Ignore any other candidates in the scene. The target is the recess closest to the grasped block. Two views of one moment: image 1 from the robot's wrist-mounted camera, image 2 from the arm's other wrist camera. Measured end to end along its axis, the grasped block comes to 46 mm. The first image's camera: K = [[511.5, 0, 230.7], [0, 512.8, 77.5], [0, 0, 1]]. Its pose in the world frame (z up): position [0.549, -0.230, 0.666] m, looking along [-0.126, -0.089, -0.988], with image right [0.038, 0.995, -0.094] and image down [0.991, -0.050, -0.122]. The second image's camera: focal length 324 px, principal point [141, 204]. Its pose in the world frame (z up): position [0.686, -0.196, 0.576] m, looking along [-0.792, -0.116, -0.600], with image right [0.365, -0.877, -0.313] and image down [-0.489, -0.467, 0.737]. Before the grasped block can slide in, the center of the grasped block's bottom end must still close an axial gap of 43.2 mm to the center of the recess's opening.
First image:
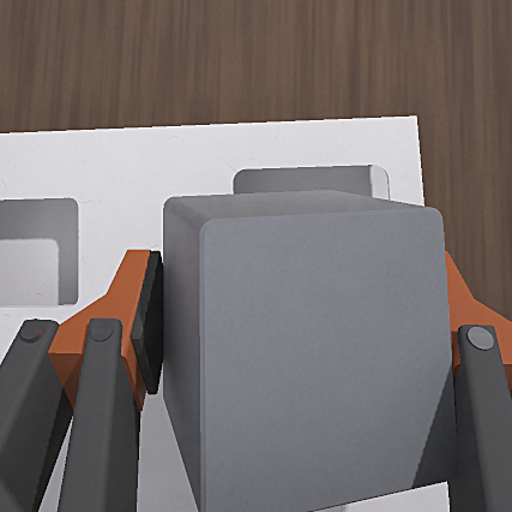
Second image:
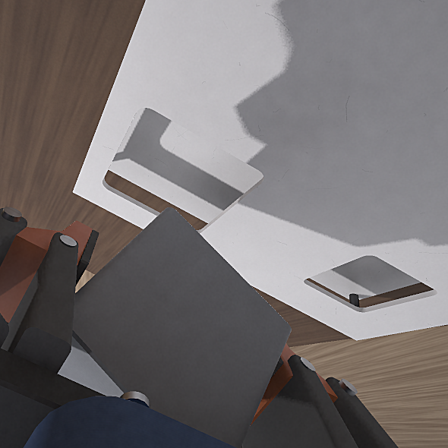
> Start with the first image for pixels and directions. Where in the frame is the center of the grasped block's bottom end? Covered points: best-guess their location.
[256, 289]
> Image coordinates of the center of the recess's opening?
[313, 246]
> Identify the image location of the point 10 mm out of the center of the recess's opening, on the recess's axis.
[315, 253]
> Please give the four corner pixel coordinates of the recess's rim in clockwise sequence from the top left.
[232, 169], [387, 164], [400, 329], [238, 330]
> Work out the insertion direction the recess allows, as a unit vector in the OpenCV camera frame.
[0.09, 0.12, 0.99]
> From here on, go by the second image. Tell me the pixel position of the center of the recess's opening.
[173, 181]
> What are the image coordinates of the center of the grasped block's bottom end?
[188, 287]
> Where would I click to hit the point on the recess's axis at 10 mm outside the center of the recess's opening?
[167, 198]
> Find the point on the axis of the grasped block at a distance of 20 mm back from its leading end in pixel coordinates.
[156, 330]
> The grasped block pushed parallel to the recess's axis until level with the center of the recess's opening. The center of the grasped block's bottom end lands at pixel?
[211, 198]
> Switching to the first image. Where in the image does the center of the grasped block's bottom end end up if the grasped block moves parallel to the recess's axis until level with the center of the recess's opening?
[262, 254]
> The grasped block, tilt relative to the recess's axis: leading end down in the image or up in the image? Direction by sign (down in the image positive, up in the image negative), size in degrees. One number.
1
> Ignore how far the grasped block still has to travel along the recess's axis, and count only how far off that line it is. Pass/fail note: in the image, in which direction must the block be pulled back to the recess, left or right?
Right
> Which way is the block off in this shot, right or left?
It's off to the left.
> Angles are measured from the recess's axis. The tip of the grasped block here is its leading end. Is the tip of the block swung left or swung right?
It's swung left.
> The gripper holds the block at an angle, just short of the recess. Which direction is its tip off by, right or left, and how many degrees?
Left, 21 degrees
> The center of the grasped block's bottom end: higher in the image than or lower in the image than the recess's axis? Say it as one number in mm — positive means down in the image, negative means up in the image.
3
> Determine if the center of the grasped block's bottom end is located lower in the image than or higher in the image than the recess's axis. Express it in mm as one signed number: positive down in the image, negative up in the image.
3
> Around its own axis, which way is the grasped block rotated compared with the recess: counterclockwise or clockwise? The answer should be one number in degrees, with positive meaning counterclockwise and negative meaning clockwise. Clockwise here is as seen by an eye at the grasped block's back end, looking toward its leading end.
-1
